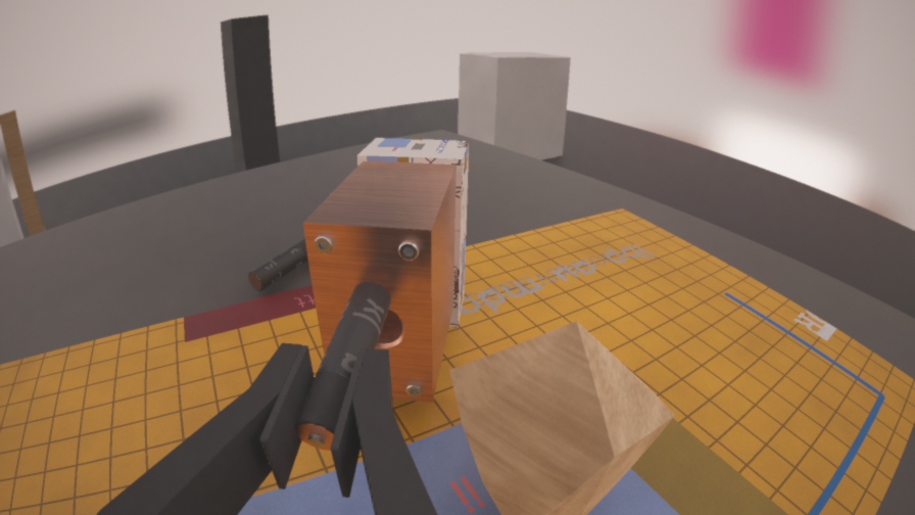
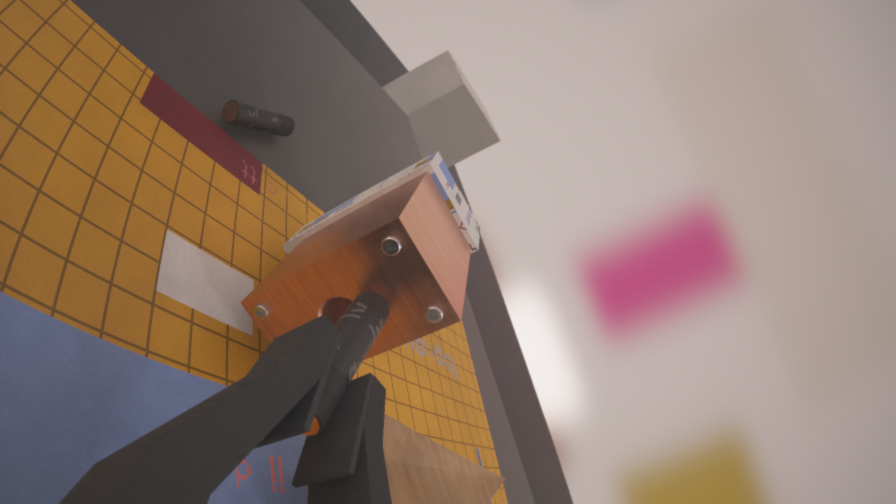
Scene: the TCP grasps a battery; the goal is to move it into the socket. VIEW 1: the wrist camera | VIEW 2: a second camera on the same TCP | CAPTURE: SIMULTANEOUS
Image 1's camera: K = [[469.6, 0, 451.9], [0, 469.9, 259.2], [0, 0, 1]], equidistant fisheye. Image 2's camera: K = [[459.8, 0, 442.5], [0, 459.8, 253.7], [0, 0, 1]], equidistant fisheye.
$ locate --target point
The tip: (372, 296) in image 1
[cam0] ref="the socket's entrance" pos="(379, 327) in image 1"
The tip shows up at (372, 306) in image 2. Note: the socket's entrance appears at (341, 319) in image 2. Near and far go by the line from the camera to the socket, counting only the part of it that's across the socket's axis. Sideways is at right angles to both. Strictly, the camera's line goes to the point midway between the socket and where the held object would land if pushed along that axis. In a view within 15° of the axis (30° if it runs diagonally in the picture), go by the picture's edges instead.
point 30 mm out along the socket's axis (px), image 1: (348, 403)
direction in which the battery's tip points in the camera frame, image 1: [0.13, -0.59, 0.80]
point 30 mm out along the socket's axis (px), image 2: (305, 383)
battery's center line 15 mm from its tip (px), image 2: (351, 338)
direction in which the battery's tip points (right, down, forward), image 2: [0.22, -0.43, 0.87]
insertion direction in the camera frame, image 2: [0.11, -0.39, 0.92]
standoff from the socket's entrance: 2.4 mm
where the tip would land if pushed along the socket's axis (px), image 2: (374, 302)
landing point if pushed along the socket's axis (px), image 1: (374, 291)

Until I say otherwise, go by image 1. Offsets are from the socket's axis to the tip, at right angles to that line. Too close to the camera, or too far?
Too close.

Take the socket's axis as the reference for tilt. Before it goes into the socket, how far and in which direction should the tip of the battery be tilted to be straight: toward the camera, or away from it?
7° away from the camera

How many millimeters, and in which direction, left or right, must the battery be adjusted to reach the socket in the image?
5.1 mm, right

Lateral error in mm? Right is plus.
-5.1 mm
